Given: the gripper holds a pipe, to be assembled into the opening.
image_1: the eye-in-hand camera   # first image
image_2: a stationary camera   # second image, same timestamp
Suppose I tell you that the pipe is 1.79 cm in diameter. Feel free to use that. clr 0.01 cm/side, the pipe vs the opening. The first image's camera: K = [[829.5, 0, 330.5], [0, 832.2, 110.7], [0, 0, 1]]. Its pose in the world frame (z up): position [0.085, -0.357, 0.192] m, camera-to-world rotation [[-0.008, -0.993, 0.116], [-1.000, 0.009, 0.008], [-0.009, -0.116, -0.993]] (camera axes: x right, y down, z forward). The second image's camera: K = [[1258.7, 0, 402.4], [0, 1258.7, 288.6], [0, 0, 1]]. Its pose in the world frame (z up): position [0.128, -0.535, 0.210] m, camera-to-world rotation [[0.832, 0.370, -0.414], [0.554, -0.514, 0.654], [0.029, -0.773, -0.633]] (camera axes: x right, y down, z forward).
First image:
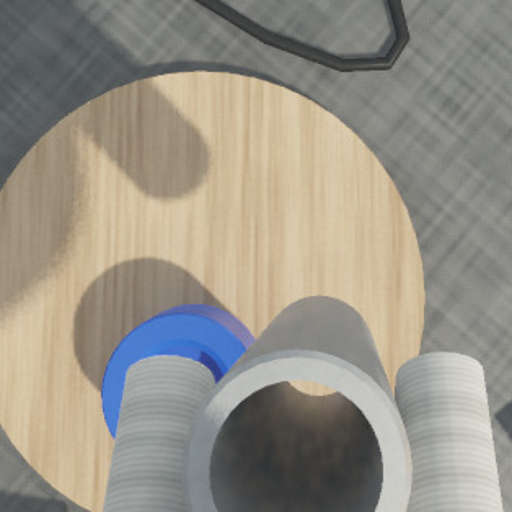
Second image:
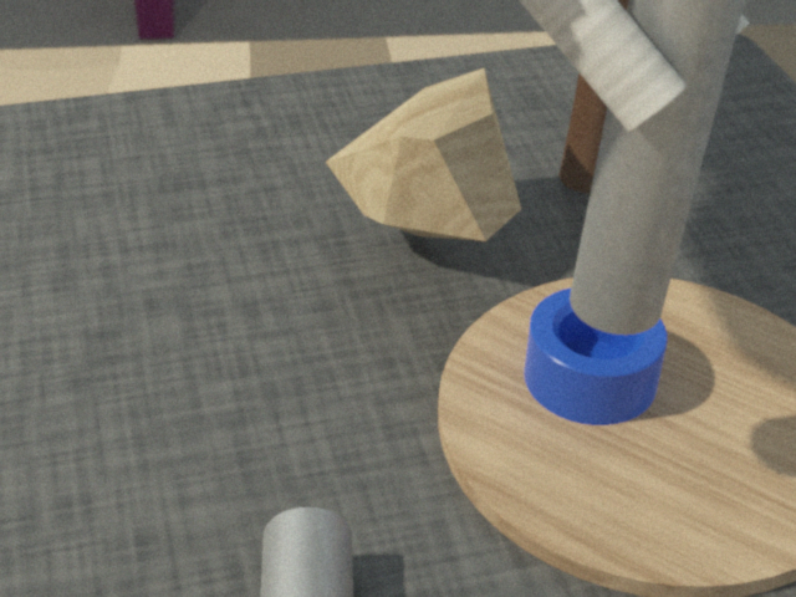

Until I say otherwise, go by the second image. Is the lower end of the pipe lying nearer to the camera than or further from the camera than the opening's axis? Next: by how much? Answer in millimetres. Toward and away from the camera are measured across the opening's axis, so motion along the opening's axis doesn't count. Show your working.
The second image: tip at x=615, y=303, opening at x=598, y=328
The first image: tip at x=319, y=352, opening at x=179, y=393
Let g be the gap along the axis, d the offset away from the second image's camera, and s the offset to the right in the second image
s ≈ 2.6 mm
In the second image it looks 5.3 mm out along the axis: 0.76 g + 0.64 d = 5.3
In the first image it looks -18.8 mm out along the axis: 0.27 g + 0.85 d - 0.46 s = -18.8
Solving: g = 33.3 mm, d = -31.3 mm
Answer: Nearer, 31.3 mm
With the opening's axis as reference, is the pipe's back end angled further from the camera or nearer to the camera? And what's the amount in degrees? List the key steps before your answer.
If it were straight, the pipe would be seen about 51° from end-on
It's seen about 50° from end-on
Its back end leans 51 - 50 = 1° nearer to the camera, so its tip points further from the camera
Answer: Nearer, 1 degree
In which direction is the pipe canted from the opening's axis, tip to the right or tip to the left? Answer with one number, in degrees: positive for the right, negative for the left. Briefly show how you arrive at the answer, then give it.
Tip at x=615, y=303
50 mm back along its center line: x=667, y=80
If it were straight, that would be at x=656, y=76
The difference has a component of 12.1 px to the right
At about 6.02 px/mm, that's 12.1 / 6.02 = 2.0 mm
Its back end leans asin(2.0 / 50) = 2° that way, so its tip points to the left
Answer: -2
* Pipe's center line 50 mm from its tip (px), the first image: x=306, y=415
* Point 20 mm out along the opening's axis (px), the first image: x=157, y=418
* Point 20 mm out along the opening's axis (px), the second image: x=610, y=259
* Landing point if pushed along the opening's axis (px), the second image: x=594, y=425
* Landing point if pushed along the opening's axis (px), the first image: x=322, y=323
